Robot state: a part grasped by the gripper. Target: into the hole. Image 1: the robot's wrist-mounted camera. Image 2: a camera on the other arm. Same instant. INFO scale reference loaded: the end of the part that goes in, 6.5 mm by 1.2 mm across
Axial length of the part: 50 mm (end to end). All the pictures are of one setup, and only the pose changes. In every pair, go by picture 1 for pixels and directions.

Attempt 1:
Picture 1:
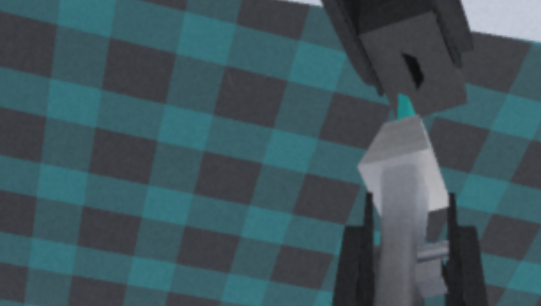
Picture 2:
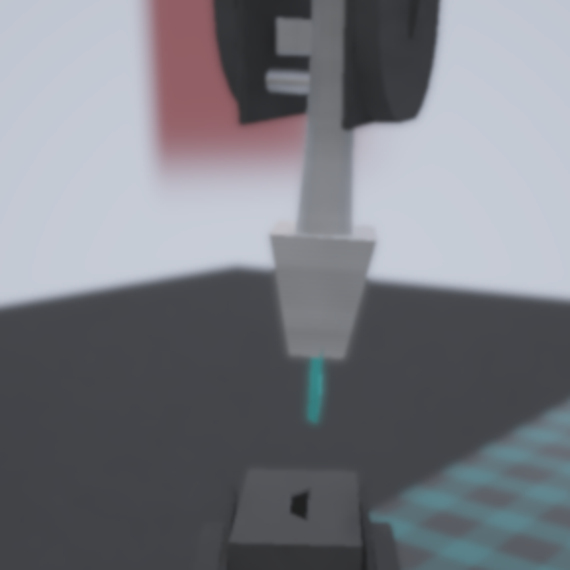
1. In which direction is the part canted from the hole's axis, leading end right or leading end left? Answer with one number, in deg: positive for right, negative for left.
3
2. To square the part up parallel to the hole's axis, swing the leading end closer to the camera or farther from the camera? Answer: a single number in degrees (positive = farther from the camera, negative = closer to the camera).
-1
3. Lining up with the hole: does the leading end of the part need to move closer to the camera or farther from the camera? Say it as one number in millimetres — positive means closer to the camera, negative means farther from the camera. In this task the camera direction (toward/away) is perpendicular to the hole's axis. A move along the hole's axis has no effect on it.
0
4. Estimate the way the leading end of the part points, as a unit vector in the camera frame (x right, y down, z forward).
[0.02, -0.53, 0.85]
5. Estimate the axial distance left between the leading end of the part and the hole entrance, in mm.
11

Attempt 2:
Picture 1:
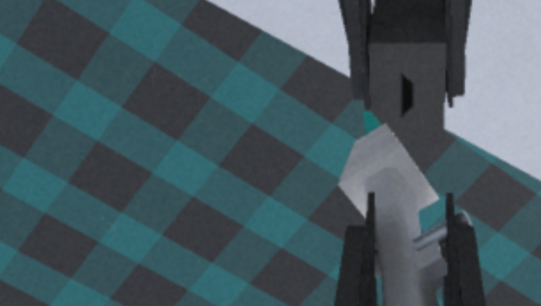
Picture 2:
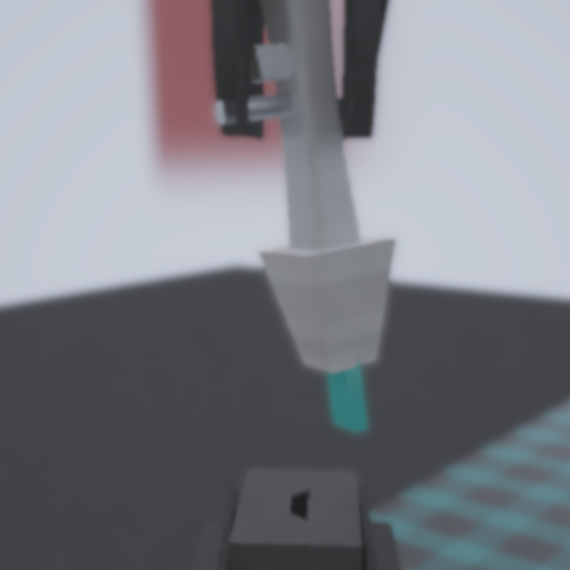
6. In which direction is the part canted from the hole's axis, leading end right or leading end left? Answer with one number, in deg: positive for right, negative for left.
-8
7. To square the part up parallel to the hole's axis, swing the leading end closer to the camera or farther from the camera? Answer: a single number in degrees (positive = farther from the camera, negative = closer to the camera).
-1
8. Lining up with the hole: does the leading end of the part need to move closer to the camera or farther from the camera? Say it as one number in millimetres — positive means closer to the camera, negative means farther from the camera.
1
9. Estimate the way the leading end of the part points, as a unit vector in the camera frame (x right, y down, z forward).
[-0.14, -0.44, 0.89]
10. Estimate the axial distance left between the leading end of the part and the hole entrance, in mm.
9

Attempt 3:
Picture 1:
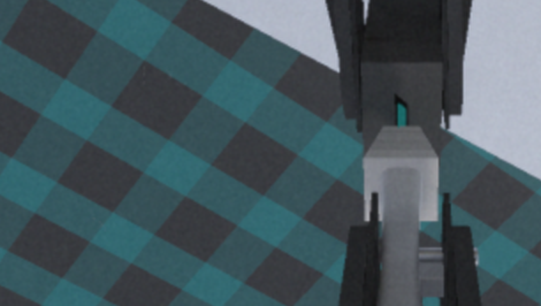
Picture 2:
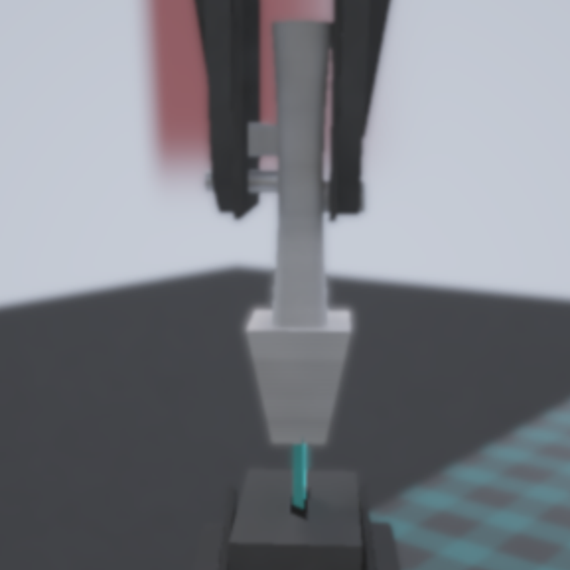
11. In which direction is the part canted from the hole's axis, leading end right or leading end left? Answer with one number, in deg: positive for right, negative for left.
0
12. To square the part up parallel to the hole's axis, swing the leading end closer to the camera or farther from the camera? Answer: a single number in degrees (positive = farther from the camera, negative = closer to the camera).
0
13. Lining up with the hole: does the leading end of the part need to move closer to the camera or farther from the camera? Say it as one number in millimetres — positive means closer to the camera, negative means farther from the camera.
0
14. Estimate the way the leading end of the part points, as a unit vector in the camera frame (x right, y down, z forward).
[-0.01, -0.46, 0.89]
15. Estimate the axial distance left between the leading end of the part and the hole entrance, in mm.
1

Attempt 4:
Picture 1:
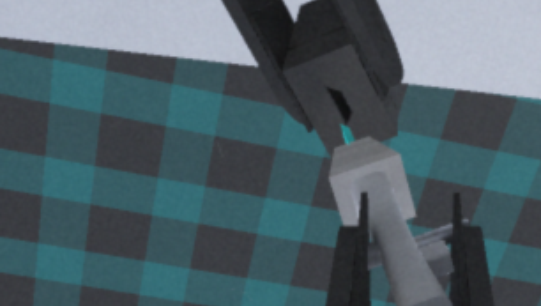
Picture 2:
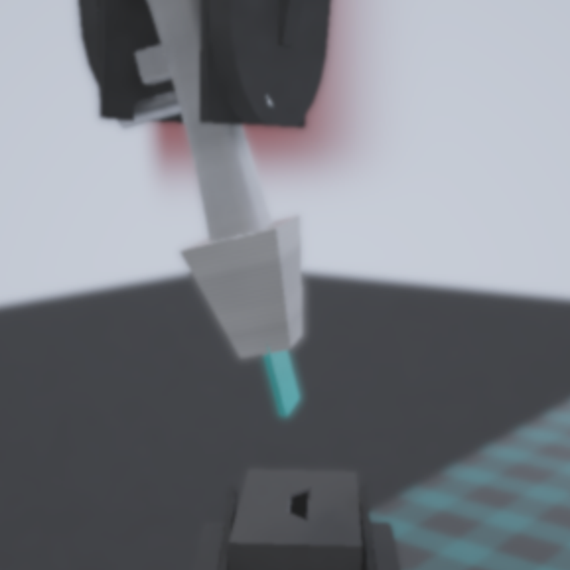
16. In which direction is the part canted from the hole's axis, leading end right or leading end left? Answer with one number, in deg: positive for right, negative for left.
-13
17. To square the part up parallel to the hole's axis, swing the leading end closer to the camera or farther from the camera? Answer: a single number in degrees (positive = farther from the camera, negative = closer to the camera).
-8
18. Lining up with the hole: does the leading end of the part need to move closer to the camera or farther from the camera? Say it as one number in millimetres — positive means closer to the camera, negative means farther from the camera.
0
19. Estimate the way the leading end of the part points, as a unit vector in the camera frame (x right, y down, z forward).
[-0.26, -0.35, 0.90]
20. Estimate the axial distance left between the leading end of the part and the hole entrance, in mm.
11

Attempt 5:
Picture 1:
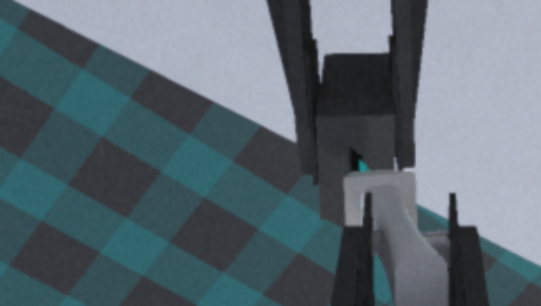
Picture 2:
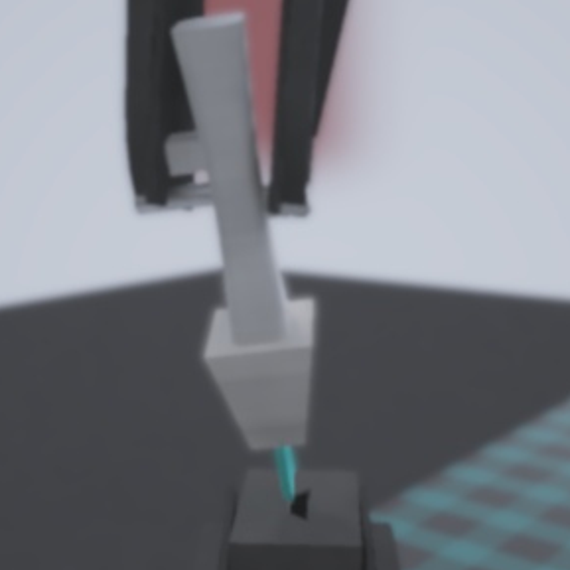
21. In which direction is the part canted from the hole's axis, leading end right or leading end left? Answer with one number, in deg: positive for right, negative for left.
-7
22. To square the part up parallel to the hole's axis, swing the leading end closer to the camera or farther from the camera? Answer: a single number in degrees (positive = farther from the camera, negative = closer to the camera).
-15
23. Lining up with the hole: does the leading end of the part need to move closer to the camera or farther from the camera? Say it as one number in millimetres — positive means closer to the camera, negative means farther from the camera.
1
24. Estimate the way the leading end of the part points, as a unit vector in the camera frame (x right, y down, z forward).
[-0.19, -0.12, 0.98]
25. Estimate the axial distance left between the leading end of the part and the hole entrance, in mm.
2

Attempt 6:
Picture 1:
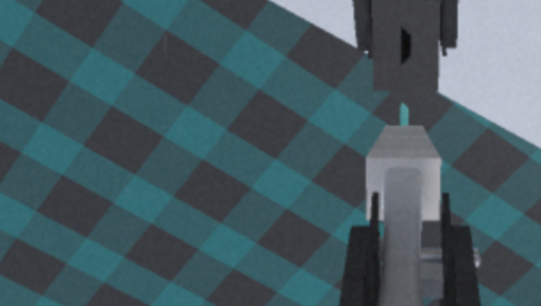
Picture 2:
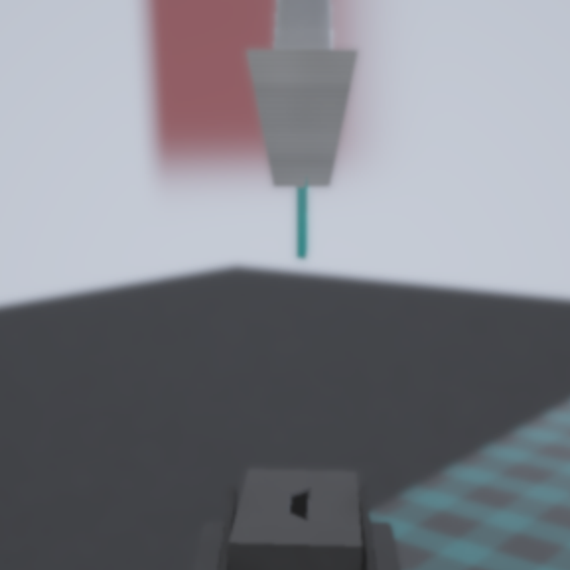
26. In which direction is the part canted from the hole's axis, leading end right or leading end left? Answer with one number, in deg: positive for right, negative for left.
0
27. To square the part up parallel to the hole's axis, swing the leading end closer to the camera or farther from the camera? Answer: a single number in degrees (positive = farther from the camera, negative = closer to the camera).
0
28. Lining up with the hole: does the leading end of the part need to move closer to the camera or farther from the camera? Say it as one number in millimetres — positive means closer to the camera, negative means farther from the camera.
0
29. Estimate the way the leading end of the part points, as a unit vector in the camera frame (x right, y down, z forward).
[0.00, -0.46, 0.89]
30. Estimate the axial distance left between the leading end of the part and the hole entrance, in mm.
28
